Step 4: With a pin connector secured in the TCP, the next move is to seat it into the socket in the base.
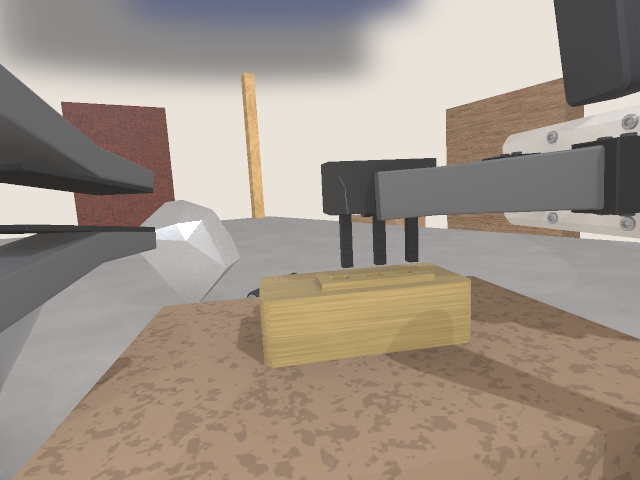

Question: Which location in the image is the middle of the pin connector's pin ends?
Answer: [379, 263]
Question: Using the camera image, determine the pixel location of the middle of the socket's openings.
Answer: [372, 274]
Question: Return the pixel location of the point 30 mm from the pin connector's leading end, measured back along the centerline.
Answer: [377, 178]
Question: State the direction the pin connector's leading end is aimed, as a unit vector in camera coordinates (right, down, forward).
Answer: [0.05, 0.99, 0.15]
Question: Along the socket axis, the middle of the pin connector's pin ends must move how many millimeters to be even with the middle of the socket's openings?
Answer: 3.7 mm
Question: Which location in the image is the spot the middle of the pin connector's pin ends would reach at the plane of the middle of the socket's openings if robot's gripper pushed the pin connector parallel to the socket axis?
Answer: [380, 274]
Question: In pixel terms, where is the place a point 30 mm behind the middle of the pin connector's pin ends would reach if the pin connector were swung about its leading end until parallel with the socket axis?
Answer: [376, 178]
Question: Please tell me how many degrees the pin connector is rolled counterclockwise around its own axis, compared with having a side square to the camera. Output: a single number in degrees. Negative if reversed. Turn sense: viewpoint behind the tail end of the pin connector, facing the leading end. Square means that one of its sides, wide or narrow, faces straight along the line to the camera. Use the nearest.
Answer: 18
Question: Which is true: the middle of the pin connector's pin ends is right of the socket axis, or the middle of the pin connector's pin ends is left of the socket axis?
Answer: Right
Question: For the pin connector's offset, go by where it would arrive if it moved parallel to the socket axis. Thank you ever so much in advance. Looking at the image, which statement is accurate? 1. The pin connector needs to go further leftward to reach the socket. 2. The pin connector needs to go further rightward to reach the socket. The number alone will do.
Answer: 1
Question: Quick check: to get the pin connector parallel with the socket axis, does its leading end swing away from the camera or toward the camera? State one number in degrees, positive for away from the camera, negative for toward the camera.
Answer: -1
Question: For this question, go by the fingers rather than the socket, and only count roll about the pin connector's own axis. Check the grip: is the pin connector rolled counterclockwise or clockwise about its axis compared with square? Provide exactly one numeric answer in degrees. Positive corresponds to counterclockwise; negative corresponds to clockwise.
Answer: 0
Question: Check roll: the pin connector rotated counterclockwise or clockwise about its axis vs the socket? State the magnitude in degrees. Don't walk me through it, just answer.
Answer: Counterclockwise, 1°
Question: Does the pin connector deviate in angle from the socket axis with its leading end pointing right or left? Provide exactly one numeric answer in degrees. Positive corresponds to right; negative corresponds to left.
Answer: -1
